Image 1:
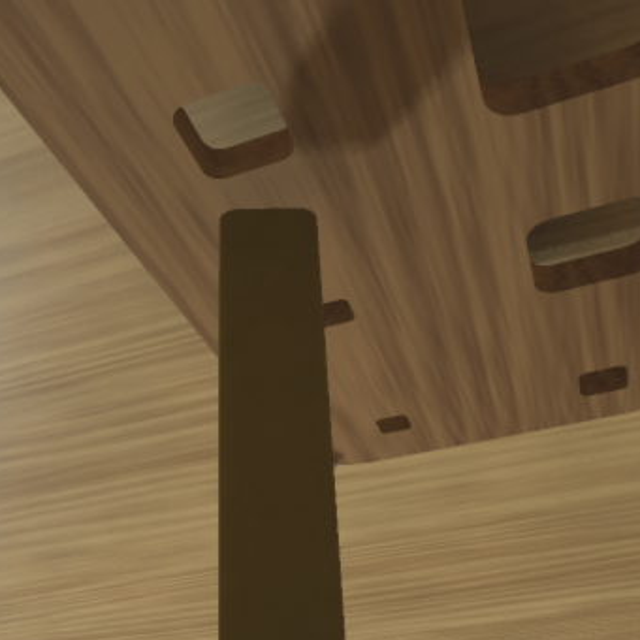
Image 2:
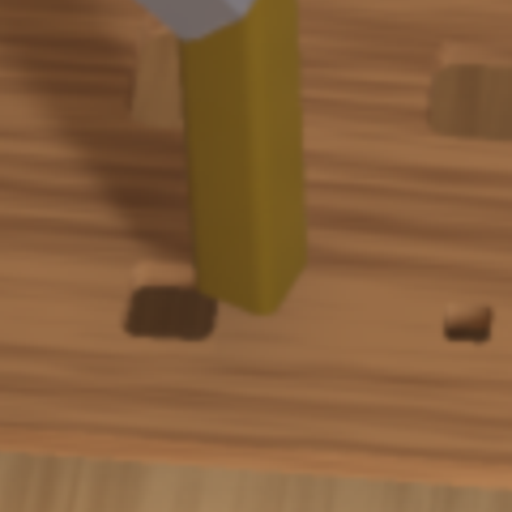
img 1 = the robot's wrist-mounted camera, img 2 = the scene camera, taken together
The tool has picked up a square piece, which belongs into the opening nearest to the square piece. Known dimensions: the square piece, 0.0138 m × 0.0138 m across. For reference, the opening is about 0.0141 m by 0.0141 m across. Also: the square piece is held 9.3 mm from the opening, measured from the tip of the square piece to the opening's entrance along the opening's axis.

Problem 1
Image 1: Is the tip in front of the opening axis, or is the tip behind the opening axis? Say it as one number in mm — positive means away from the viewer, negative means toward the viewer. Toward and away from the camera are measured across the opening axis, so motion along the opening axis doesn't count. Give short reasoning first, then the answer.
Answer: Image 1: tip at x=268, y=242, opening at x=234, y=134
Image 2: tip at x=251, y=270, opening at x=171, y=300
Let g be the gap along the axis, d the offset away from image 1's camera, and s the offset to the right in image 1
s ≈ 4.4 mm
In image 1 it looks 14.7 mm out along the axis: 0.67 g + 0.74 d - 0.02 s = 14.7
In image 2 it looks 3.4 mm out along the axis: 0.59 g - 0.44 d + 0.68 s = 3.4
Solving: g = 9.3 mm, d = 11.6 mm
Final answer: 11.6

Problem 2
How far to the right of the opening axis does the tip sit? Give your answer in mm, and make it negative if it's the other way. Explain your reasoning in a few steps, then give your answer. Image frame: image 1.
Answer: Tip at x=268, y=242, opening at x=234, y=134
Gap along the axis ≈ 9.3 mm
Pushed straight in, it lands at x=266, y=194
Its miss has a component of 30.4 px to the right
Scale that way ≈ 6.97 px/mm
Offset = 30.4 / 6.97 = 4.4 mm
Final answer: 4.4

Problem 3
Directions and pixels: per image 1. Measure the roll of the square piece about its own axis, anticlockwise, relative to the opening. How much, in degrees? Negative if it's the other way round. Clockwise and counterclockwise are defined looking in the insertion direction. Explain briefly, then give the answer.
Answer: Across its tip, its midline runs from x=220, y=243 to x=315, y=241
Matched to the opening, that would run from x=224, y=255 to x=313, y=229
So it's rolled about 21° clockwise
Final answer: -21

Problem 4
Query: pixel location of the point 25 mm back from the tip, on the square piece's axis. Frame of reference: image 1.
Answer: x=272, y=390

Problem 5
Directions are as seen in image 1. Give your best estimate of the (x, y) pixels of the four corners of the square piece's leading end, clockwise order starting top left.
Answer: x=217, y=209, x=318, y=207, x=313, y=272, x=222, y=274

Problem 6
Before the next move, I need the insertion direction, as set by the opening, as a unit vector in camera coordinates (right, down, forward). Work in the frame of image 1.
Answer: [-0.02, -0.89, 0.46]

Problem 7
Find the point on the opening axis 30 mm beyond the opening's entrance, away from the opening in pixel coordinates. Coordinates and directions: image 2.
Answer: x=161, y=178

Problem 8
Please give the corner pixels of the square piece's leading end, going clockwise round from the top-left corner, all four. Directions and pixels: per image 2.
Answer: x=232, y=220, x=314, y=253, x=270, y=321, x=187, y=287

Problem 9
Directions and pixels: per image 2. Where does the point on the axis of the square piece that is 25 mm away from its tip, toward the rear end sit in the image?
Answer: x=245, y=166

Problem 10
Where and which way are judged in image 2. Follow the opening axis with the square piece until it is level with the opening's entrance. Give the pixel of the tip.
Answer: x=253, y=307
